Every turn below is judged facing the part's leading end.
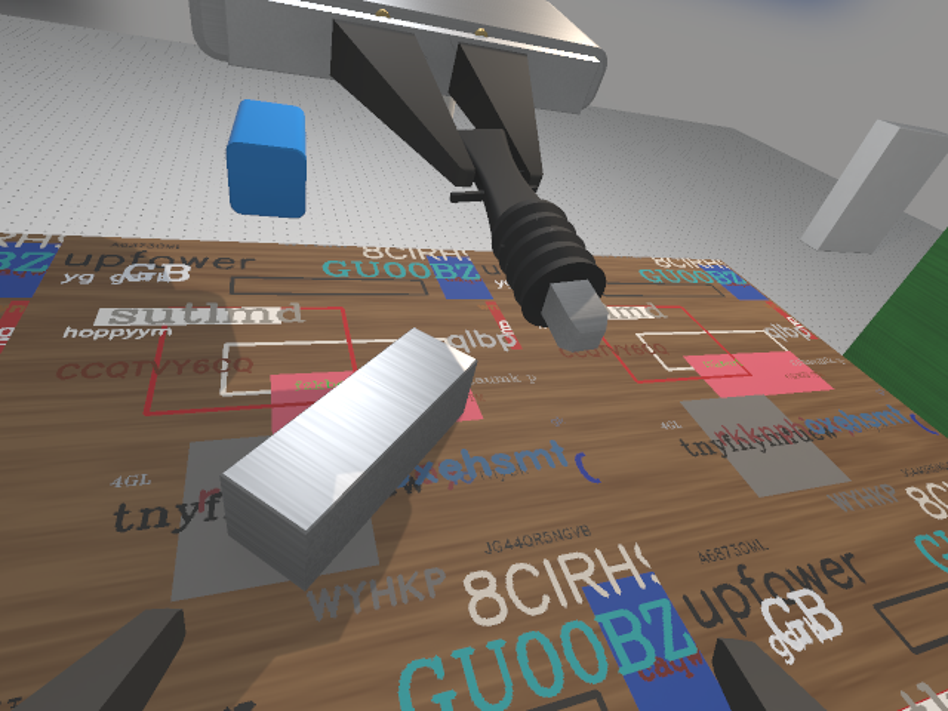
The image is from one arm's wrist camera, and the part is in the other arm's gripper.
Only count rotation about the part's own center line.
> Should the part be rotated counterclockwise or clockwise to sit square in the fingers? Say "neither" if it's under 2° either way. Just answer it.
Clockwise

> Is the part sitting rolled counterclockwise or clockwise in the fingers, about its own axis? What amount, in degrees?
7.8° counterclockwise

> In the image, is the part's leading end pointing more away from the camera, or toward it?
Toward
